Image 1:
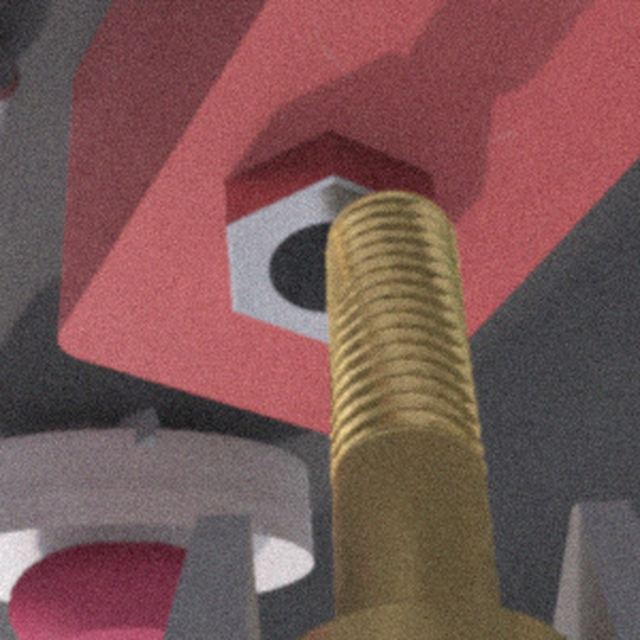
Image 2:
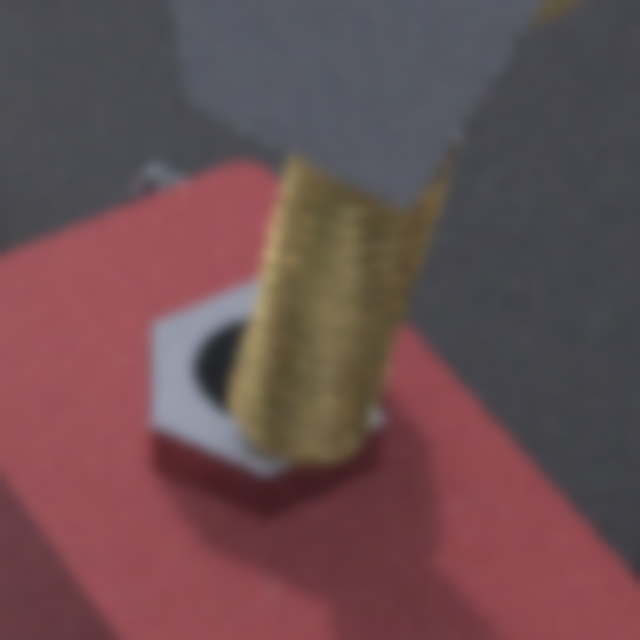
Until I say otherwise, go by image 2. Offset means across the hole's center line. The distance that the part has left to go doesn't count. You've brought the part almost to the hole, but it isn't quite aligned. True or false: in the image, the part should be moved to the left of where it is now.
True
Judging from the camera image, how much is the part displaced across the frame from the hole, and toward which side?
3.1 mm toward the right
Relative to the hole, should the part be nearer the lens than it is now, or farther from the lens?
Farther
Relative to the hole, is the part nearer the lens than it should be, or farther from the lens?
Nearer
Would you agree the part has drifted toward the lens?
Yes
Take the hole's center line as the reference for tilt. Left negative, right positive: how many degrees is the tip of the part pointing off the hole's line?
-8°
